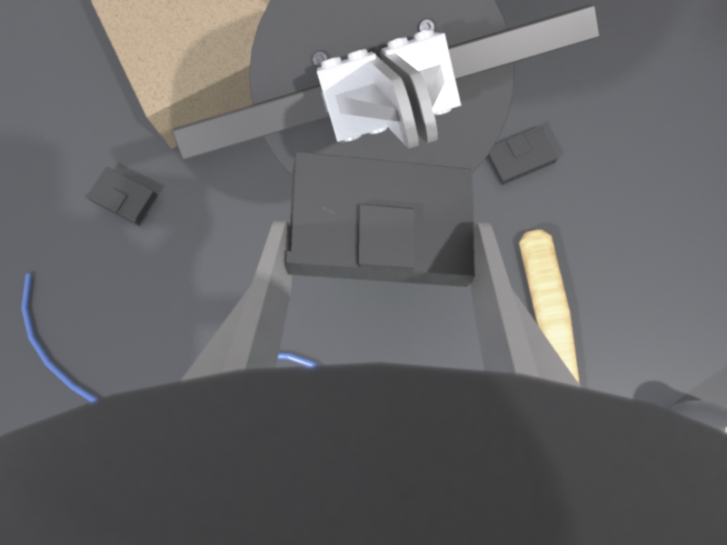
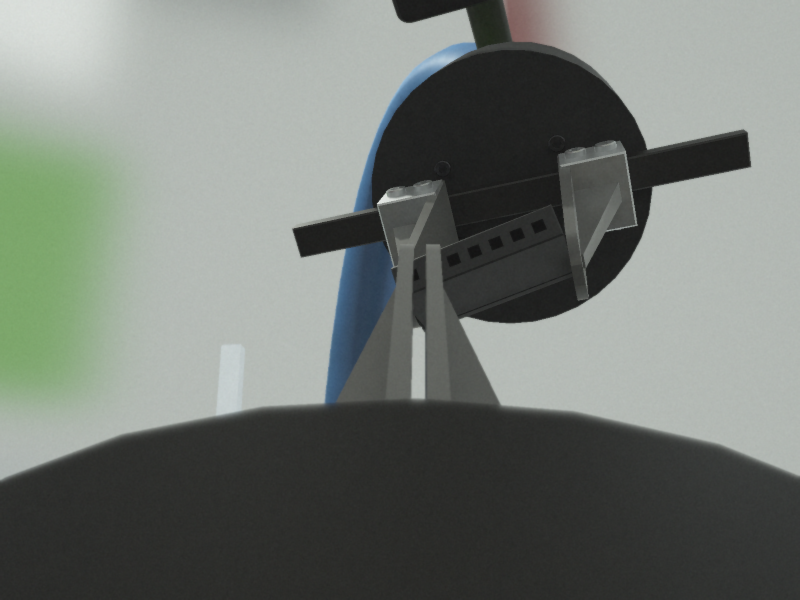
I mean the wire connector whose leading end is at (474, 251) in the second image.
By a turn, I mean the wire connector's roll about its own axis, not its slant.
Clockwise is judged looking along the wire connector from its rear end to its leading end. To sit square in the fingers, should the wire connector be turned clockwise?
no
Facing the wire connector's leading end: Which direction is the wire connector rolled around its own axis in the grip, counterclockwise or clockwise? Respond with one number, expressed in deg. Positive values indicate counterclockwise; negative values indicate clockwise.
+12
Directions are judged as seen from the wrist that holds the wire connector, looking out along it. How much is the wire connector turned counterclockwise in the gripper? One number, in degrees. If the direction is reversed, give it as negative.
-12
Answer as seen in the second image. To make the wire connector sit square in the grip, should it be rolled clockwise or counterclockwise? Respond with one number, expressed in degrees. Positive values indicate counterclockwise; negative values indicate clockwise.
-12
